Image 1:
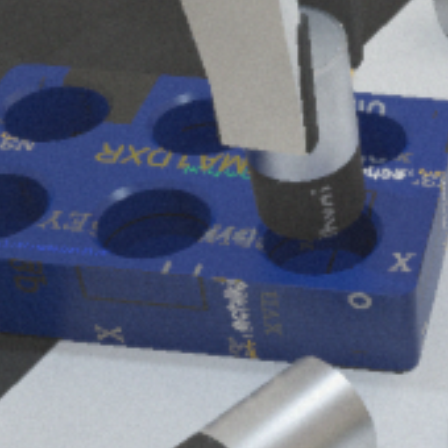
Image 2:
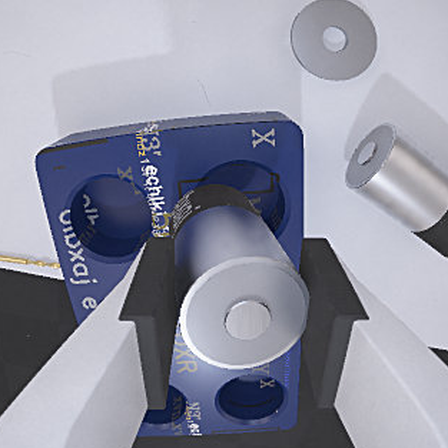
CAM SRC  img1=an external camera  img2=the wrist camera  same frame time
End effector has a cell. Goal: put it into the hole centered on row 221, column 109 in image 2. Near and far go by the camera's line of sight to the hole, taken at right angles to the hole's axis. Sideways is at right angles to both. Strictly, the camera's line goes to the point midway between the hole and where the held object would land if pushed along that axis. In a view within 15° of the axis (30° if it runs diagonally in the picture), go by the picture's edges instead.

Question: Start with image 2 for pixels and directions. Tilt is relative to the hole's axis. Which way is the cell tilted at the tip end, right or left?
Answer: Left

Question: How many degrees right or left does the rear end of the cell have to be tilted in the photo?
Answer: 8° left.

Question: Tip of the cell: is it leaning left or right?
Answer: Left.

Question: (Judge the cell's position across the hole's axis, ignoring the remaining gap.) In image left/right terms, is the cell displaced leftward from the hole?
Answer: No

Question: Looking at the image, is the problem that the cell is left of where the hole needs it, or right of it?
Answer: It's right of it.

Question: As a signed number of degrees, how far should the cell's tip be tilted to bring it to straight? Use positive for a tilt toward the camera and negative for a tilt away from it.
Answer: +4°

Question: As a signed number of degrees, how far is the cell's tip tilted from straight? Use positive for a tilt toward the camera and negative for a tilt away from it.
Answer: -4°

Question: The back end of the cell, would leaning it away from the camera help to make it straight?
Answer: Yes
